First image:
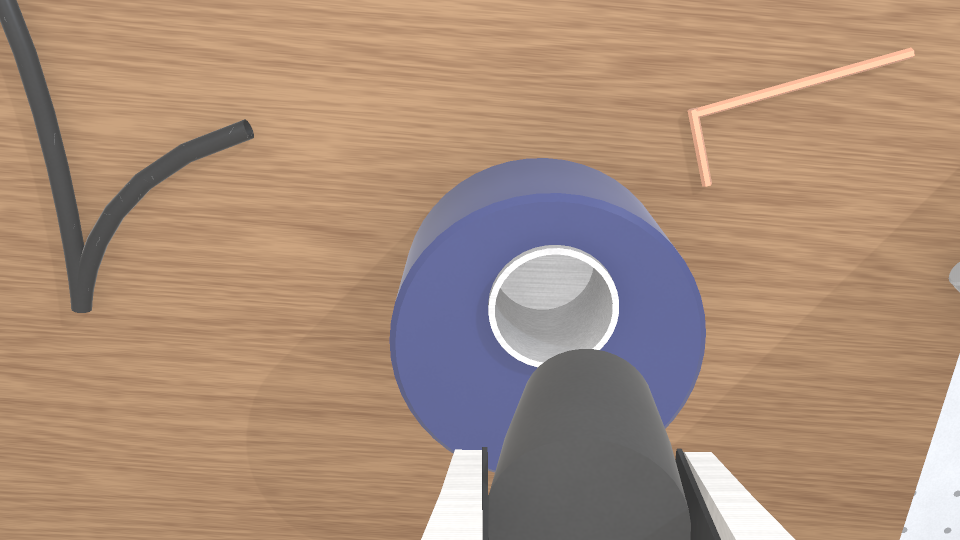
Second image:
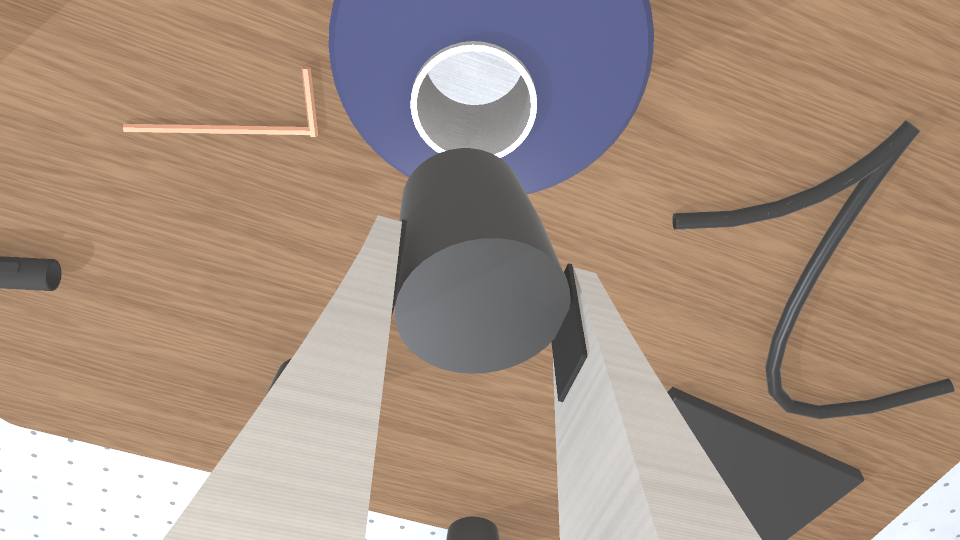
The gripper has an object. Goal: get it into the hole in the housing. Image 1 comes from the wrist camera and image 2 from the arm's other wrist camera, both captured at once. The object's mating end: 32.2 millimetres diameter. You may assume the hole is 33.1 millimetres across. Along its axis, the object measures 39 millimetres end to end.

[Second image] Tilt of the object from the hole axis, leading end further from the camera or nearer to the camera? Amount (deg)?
2° nearer
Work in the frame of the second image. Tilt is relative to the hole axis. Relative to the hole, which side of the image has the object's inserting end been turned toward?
Left
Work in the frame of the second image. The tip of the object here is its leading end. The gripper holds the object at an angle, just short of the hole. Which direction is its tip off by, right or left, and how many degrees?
Left, 7 degrees
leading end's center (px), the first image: (586, 407)
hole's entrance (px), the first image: (553, 310)
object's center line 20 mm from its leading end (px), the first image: (586, 461)
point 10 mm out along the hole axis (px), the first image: (557, 324)
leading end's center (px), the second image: (462, 201)
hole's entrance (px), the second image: (473, 106)
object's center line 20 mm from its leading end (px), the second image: (472, 252)
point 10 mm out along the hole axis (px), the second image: (473, 121)
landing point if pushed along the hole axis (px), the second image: (465, 105)
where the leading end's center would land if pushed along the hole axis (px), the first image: (562, 308)
